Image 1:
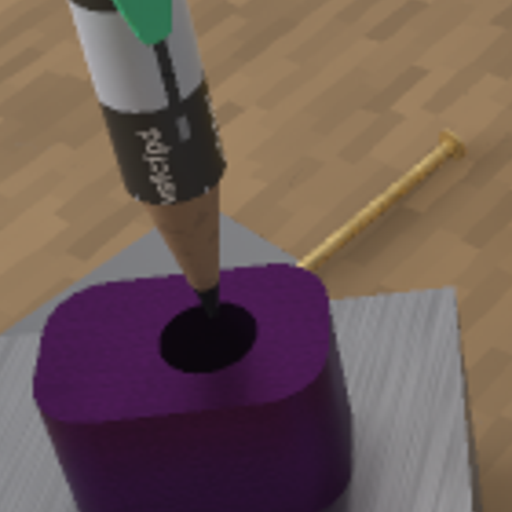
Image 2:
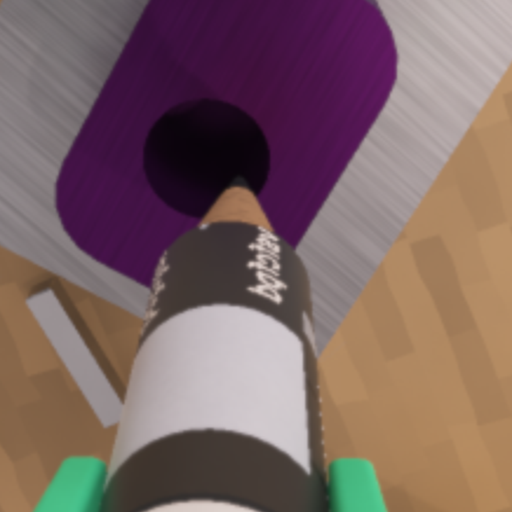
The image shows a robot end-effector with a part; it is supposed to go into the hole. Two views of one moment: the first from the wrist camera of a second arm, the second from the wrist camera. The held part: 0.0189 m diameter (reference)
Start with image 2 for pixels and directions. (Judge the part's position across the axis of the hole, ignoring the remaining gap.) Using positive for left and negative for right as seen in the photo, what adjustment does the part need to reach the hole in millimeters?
+5.4 mm
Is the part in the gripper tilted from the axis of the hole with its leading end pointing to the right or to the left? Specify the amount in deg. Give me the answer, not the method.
0°
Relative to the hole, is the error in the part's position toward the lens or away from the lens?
Away from the lens
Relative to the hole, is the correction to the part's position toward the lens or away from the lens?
Toward the lens
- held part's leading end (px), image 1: (213, 313)
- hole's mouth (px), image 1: (208, 336)
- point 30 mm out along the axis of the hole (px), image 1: (176, 223)
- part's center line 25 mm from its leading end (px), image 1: (188, 220)
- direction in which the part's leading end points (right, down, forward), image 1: [0.06, 0.76, 0.65]
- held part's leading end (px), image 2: (239, 182)
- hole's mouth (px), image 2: (206, 159)
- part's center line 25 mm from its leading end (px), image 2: (234, 250)
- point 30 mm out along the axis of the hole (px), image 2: (192, 239)
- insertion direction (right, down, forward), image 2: [0.08, -0.26, 0.96]
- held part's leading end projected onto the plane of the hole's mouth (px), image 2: (239, 182)
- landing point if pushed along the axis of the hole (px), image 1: (213, 314)
